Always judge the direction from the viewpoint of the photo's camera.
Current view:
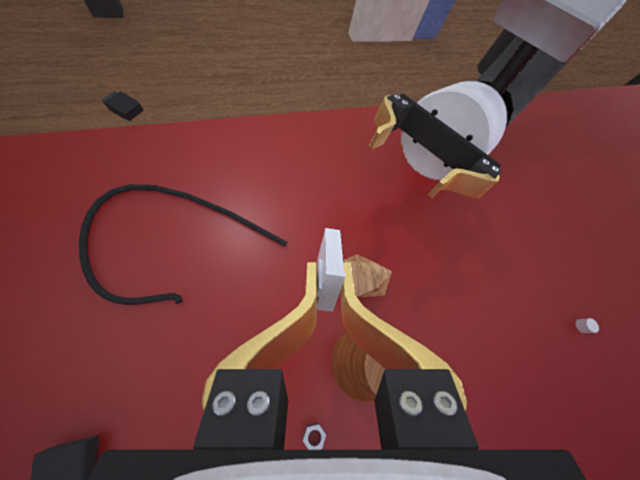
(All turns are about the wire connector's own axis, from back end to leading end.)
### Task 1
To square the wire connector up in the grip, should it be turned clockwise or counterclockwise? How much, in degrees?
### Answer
11 degrees counterclockwise
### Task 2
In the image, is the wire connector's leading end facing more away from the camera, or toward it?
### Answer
away
